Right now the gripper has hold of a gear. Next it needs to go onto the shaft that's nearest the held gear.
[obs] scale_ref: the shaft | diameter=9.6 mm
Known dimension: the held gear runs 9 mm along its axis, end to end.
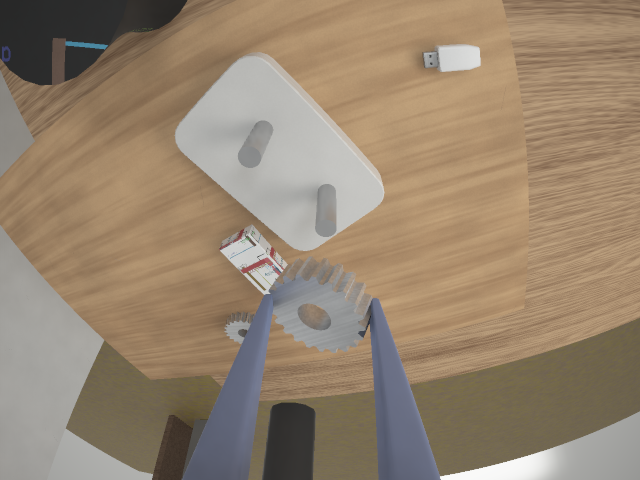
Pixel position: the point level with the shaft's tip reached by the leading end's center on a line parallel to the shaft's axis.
[327, 219]
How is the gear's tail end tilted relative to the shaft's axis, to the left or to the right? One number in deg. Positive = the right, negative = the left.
-20
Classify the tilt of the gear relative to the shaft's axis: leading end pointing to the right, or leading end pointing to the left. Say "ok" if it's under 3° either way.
right
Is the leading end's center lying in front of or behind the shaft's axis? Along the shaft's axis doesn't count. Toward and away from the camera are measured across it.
in front
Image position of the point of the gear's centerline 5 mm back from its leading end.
[319, 308]
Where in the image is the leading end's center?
[325, 298]
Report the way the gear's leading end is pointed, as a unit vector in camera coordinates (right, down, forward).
[0.39, -0.52, 0.76]
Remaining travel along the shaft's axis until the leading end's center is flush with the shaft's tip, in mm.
46 mm
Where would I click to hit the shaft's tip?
[325, 228]
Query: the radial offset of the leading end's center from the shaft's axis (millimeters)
5
